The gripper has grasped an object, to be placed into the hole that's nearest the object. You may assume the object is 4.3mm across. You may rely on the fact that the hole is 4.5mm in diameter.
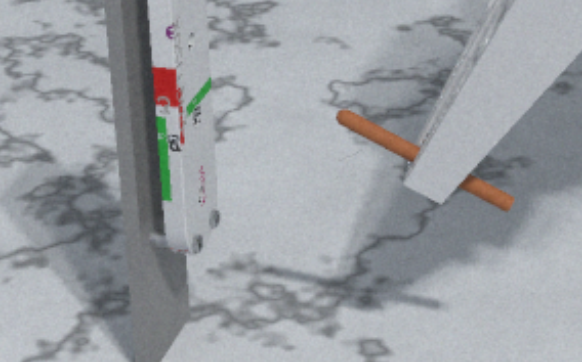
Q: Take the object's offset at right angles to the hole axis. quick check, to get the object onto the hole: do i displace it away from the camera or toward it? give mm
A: away from the camera, 4 mm
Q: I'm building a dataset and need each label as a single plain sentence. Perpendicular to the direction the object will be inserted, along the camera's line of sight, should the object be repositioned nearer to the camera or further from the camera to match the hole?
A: It should be repositioned further from the camera.
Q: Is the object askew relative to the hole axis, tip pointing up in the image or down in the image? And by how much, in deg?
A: 21° up
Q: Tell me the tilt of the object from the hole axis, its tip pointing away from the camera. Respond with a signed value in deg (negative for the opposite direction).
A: -23
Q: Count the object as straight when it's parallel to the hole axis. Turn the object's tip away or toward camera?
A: away
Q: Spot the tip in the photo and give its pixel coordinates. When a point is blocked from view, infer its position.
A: [337, 113]
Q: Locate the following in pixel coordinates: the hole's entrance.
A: [196, 119]
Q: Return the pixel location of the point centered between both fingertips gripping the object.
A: [424, 179]
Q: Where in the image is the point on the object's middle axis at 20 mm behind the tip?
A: [407, 150]
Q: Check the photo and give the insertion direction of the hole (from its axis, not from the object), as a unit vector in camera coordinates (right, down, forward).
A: [-0.96, -0.11, 0.26]
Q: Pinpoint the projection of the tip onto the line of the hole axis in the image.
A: [338, 135]
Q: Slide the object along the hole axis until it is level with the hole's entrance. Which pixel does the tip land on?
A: [194, 98]
